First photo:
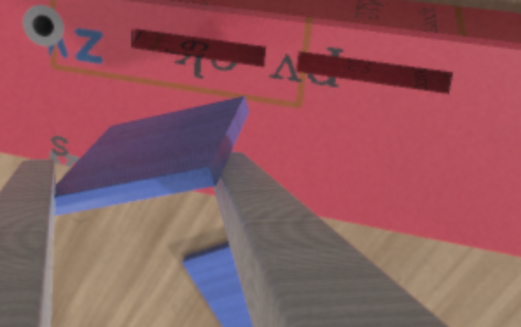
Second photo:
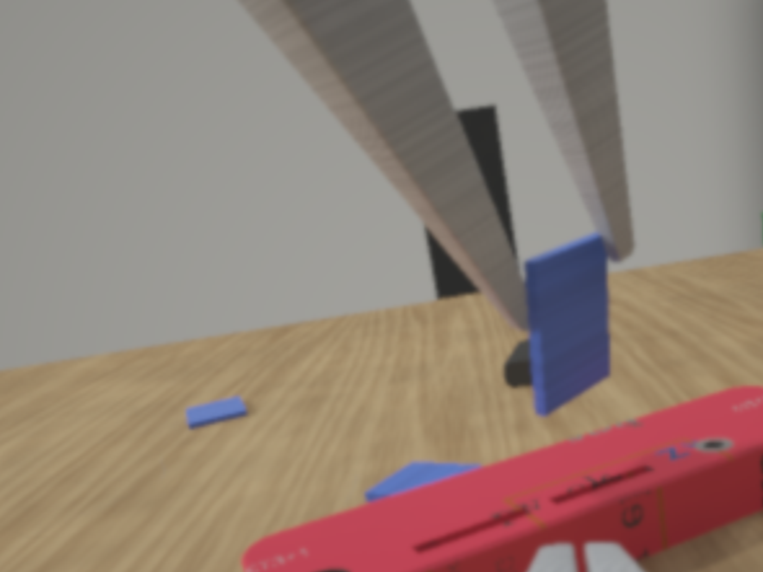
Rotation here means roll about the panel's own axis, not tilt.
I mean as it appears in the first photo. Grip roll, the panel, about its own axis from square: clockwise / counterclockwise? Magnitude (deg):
counterclockwise, 16°

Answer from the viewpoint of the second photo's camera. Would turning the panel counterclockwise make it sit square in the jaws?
no

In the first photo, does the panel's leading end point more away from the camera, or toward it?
away

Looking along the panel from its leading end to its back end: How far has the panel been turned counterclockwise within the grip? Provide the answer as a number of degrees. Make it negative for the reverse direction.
-16
